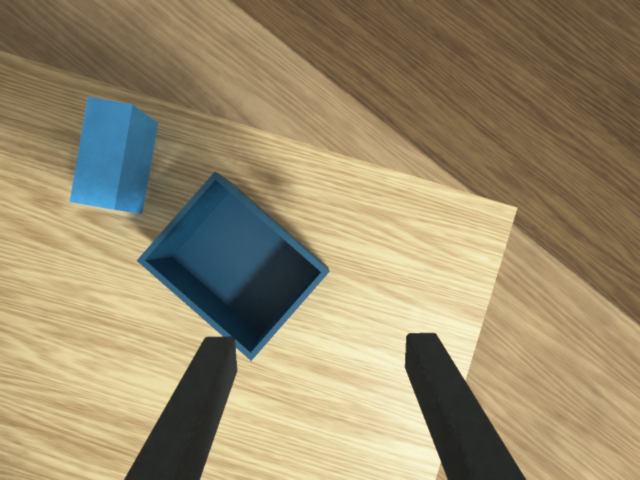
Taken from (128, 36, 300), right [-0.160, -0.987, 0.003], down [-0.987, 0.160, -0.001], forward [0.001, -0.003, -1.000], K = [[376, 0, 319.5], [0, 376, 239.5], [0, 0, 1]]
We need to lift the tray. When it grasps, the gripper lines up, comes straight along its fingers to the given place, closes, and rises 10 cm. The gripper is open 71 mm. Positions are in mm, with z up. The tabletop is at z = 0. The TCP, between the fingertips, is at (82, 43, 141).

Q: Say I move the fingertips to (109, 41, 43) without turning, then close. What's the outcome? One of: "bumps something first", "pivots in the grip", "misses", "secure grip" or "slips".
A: secure grip

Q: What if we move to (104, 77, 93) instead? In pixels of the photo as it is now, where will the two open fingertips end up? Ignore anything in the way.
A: (188, 297) and (317, 294)

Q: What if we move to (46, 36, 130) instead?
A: (268, 420) and (425, 417)
